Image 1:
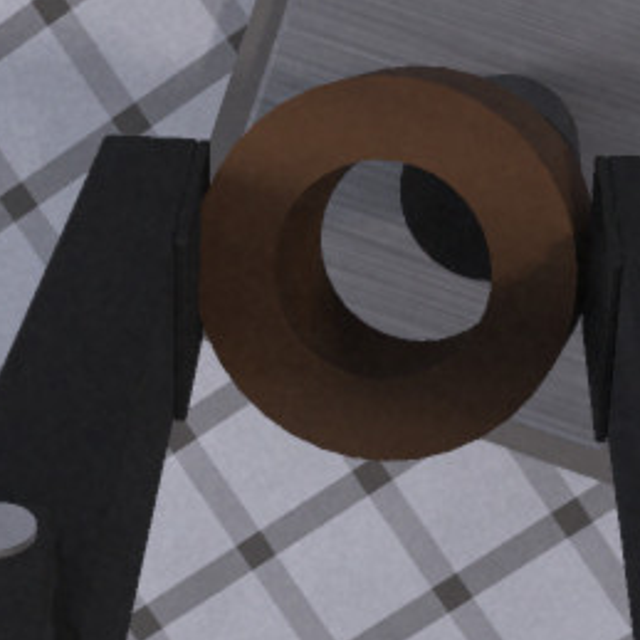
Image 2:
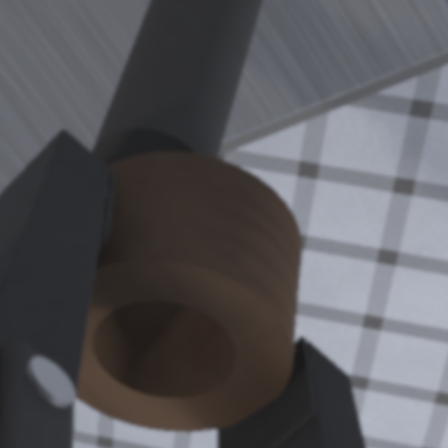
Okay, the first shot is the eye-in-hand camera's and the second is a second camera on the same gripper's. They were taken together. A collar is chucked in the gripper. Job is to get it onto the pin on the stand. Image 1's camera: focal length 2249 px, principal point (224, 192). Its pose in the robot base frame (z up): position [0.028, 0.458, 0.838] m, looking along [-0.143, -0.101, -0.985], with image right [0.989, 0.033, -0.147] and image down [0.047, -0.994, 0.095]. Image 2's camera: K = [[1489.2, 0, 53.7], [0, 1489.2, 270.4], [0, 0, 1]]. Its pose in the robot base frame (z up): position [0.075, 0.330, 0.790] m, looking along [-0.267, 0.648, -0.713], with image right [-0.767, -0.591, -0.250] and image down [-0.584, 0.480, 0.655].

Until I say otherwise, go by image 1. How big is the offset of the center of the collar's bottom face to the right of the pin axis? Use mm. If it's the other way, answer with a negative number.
-5.5
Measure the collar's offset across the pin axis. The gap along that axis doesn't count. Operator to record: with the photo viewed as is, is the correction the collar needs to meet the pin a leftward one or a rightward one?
Rightward
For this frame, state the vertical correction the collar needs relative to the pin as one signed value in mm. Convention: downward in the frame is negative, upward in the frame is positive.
+3.3 mm
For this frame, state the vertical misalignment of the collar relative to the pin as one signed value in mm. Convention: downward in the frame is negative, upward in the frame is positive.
-3.3 mm
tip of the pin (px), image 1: (491, 190)
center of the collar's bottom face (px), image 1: (419, 241)
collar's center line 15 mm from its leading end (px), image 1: (387, 264)
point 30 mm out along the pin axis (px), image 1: (478, 230)
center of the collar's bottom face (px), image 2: (182, 240)
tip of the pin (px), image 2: (147, 178)
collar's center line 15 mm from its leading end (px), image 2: (167, 331)
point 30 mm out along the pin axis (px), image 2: (92, 342)
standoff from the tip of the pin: 9.9 mm
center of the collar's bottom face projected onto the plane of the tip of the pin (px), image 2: (197, 189)
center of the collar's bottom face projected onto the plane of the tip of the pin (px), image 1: (426, 227)
